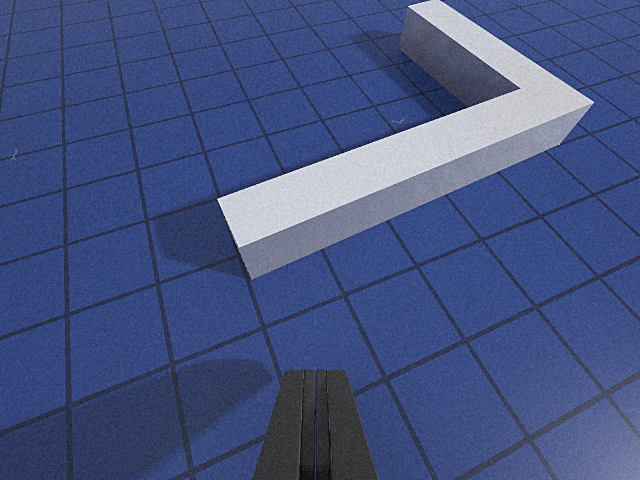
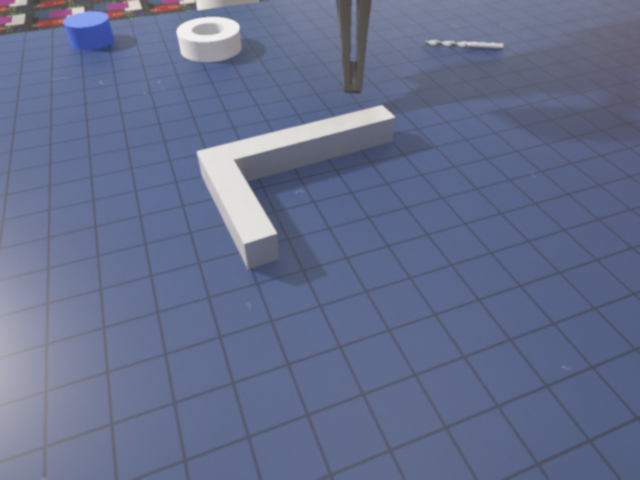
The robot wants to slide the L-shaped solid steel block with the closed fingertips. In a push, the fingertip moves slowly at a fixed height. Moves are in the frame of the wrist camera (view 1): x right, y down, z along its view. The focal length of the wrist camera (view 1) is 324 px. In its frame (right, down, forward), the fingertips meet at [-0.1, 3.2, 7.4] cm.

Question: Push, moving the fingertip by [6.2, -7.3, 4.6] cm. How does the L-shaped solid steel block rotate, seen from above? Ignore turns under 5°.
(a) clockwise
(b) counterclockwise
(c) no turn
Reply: c

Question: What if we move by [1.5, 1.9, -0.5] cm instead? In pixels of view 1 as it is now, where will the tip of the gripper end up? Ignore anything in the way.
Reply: [383, 478]

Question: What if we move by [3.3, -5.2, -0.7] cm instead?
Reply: [474, 142]

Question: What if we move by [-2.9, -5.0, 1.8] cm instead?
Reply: [212, 174]
